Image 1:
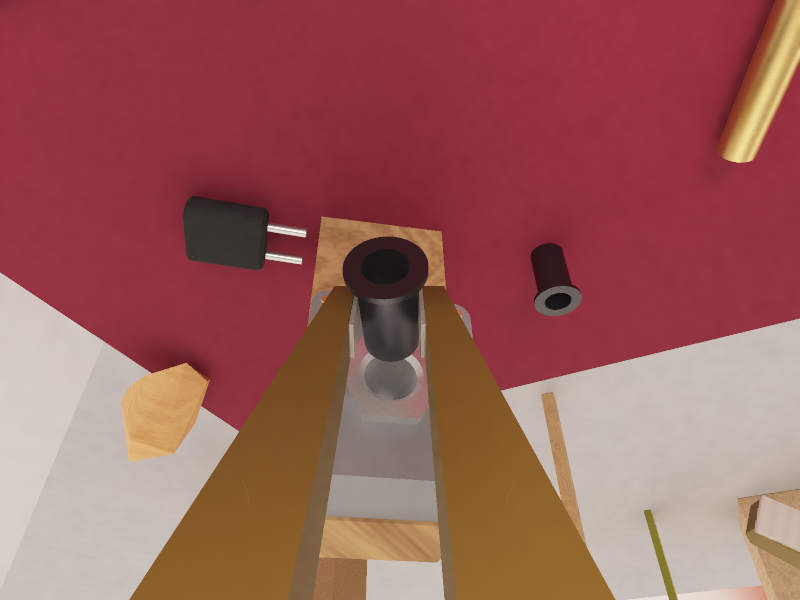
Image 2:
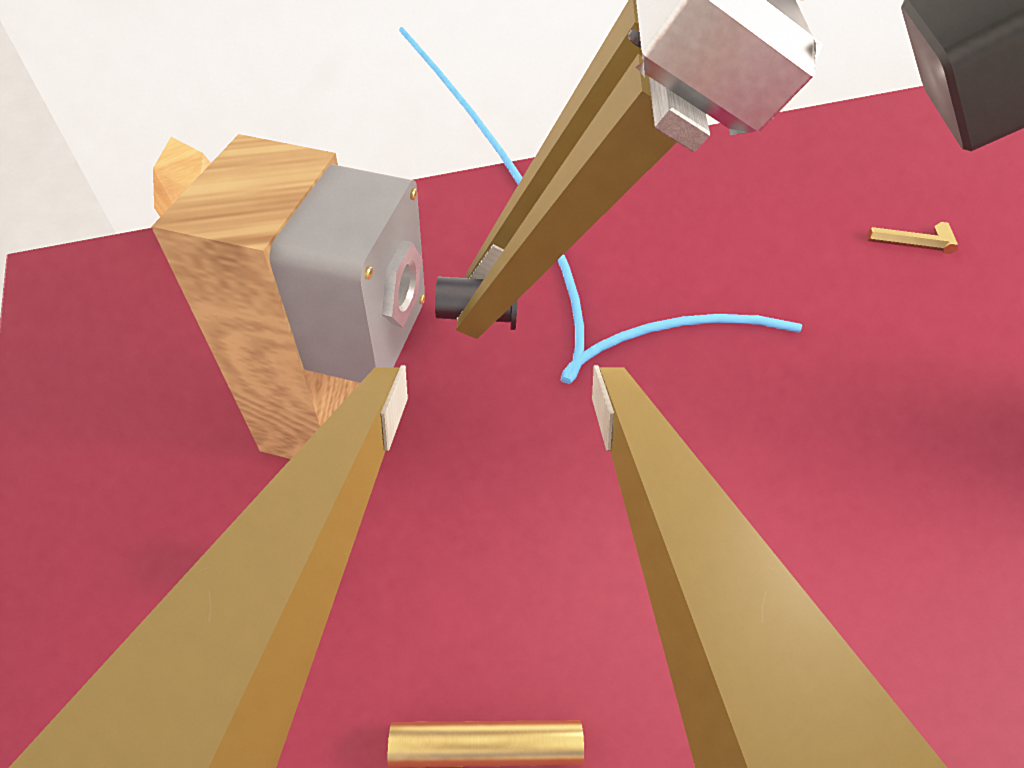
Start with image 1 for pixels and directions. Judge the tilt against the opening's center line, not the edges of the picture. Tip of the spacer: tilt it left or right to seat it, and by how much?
Left by 12°

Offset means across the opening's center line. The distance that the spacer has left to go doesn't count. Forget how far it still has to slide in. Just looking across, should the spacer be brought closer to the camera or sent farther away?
closer

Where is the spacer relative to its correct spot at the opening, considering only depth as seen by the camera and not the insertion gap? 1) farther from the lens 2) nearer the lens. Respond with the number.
1

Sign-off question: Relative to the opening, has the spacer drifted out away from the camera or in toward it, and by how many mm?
Out away from the camera, 4.2 mm

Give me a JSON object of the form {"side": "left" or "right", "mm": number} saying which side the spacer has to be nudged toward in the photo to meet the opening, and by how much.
{"side": "right", "mm": 2.9}

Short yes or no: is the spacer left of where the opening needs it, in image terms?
Yes

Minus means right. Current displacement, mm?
2.9 mm

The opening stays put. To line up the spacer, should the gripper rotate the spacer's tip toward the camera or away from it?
Rotate the tip 3° toward the camera.

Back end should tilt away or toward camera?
away

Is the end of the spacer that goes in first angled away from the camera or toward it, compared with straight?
away
